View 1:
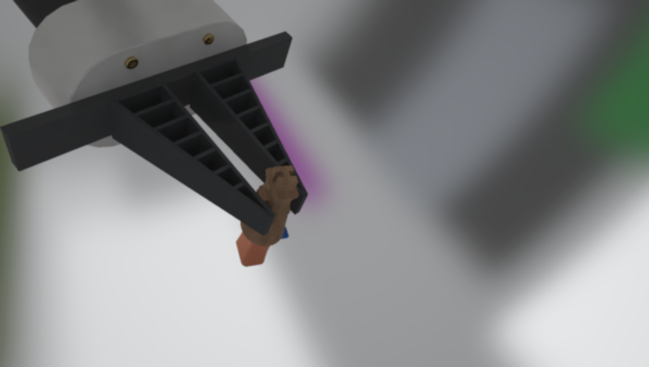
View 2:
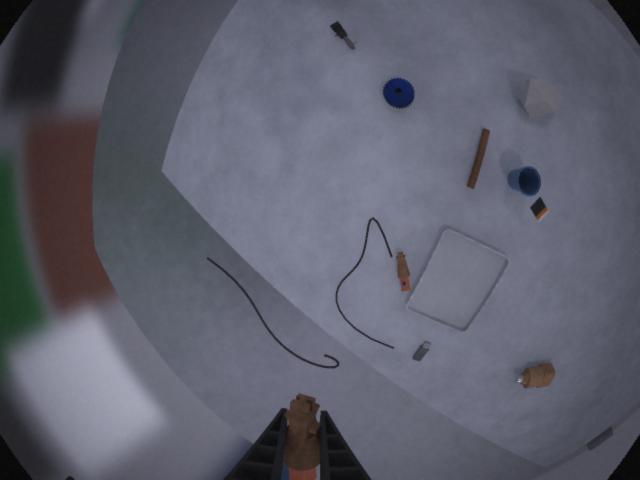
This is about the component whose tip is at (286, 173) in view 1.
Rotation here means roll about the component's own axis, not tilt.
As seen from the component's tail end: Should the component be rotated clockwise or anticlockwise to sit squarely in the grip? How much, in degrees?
Clockwise, 24.9°
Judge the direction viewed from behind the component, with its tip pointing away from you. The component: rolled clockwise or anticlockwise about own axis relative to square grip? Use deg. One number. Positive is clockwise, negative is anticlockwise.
-24.9
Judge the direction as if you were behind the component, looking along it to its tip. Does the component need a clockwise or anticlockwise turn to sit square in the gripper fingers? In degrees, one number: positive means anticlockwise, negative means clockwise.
-24.9
